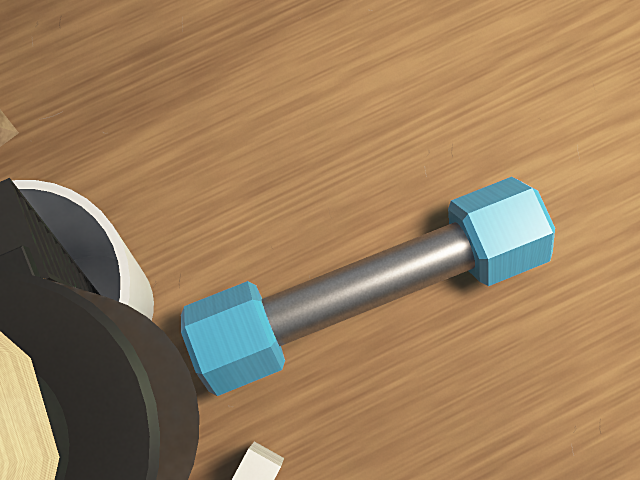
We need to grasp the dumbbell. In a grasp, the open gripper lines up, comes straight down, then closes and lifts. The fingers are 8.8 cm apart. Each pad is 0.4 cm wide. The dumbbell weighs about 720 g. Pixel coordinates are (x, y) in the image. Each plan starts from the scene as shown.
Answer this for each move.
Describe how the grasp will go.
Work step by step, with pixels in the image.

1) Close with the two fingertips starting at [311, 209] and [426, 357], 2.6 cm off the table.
Way in: clear.
The fingers overlap it by 0.6 cm from their tips.
They meet a corner or a slope.
That's too steep for friction to hold.
Answer: It slips out of the fingers as they lift.

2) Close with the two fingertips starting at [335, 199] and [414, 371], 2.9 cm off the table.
Way in: clear.
The fingers overlap it by 0.3 cm from their tips.
They meet a corner or a slope.
That's too steep for friction to hold.
Answer: It slips out of the fingers as they lift.

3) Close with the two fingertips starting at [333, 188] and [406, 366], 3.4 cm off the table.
Way in: clear.
Between the pads: nothing. They close 0.3 cm short of it.
Answer: The fingers miss it, and close on air.

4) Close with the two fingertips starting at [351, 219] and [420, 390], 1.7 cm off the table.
Way in: clear.
The fingers overlap it by 1.4 cm from their tips.
Width at the pads: 2.4 cm
Once gripped, the pads press on it head-on.
Weight: about 720 g
Center of mass: [368, 283], 0.4 cm horizontally from the middle of where it's gripped
The pads can hold that.
Answer: It's held firmly, and lifts cleanly.

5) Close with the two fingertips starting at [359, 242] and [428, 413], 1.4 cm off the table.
Way in: clear.
The fingers overlap it by 1.7 cm from their tips.
Width at the pads: 2.4 cm
Once gripped, the pads press on it about 5° from head-on.
Weight: about 720 g
Center of mass: [368, 283], 0.4 cm horizontally from the middle of where it's gripped
The pads can hold that.
Answer: It's held firmly, and lifts cleanly.

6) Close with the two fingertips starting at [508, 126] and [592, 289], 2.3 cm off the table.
Way in: clear.
Between the pads: nothing. They close 0.4 cm to the side of it.
Answer: The fingers miss it, and close on air.
